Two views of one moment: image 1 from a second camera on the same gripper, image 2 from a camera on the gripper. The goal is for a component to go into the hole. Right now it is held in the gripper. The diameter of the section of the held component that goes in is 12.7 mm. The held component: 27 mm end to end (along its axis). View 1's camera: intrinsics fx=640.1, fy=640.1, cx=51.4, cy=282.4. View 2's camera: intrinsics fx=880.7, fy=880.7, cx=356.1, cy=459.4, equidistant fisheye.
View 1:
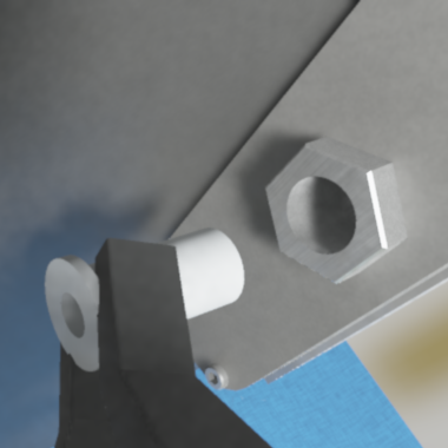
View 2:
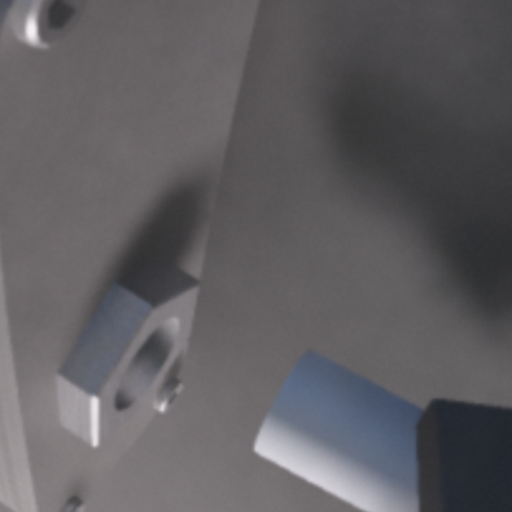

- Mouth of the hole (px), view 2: (147, 364)
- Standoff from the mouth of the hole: 16.8 mm
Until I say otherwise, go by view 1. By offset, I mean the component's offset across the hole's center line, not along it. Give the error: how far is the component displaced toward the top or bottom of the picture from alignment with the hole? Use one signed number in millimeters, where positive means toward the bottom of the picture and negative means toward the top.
+0.8 mm
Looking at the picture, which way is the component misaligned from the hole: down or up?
Down
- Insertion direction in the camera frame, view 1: [0.84, -0.33, 0.43]
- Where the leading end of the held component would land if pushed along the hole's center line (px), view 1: (287, 235)
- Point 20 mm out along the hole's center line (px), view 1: (230, 254)
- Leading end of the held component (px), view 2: (282, 400)
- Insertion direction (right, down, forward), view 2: [-0.84, -0.54, 0.02]
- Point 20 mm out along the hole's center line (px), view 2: (287, 455)
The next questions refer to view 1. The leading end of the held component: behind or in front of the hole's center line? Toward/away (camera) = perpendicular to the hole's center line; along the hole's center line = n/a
Behind
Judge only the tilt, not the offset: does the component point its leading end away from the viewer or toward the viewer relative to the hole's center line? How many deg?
Toward, 3°
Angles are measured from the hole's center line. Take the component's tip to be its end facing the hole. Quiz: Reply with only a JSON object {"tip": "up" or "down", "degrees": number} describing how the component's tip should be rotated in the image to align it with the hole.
{"tip": "up", "degrees": 4}
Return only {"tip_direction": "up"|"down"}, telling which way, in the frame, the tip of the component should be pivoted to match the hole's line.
{"tip_direction": "up"}
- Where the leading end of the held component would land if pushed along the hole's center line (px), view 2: (158, 320)
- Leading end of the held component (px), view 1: (215, 265)
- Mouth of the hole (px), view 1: (319, 215)
